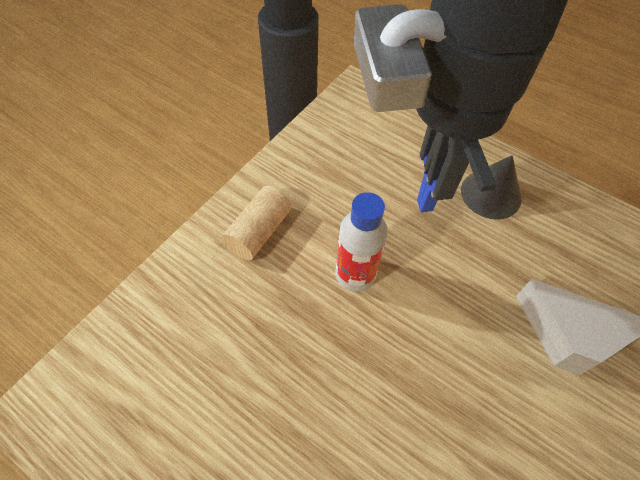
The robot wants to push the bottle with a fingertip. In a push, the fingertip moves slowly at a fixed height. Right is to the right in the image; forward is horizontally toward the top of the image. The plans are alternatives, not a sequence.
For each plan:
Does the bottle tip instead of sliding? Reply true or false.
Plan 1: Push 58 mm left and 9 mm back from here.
true
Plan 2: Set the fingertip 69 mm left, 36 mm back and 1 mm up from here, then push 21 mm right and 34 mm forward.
true
